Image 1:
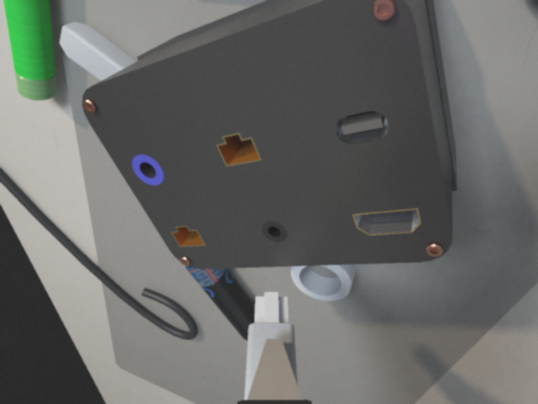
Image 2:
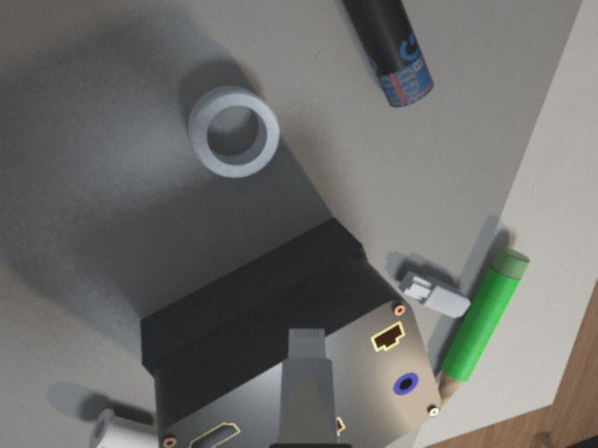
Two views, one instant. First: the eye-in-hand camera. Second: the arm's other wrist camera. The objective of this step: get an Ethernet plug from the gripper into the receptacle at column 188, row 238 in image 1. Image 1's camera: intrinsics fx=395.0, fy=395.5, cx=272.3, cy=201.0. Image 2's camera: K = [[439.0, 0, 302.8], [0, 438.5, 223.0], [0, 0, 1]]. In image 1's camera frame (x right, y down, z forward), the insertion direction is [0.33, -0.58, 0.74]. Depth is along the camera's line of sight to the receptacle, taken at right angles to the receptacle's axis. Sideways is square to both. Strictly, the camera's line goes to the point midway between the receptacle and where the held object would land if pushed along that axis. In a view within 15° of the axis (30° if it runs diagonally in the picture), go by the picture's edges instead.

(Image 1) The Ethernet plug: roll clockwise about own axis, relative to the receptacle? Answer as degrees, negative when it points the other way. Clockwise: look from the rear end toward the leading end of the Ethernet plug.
20.4
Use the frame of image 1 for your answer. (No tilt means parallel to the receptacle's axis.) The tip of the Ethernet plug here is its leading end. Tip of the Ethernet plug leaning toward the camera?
No
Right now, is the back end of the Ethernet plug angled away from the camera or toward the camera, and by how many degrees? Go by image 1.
Toward the camera, 13.9 degrees
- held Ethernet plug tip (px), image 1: [271, 302]
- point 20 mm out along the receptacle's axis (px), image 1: [160, 276]
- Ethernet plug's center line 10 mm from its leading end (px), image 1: [271, 323]
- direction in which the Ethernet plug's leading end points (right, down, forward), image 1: [0.00, -0.53, 0.85]
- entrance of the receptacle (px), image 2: [388, 336]
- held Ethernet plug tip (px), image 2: [306, 335]
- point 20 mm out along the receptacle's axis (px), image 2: [416, 372]
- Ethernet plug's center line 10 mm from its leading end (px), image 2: [307, 358]
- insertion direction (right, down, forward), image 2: [-0.34, -0.41, 0.85]
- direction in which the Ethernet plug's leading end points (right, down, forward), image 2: [0.00, -0.53, 0.85]
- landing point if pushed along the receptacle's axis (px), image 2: [300, 323]
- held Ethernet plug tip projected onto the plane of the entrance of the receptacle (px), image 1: [277, 289]
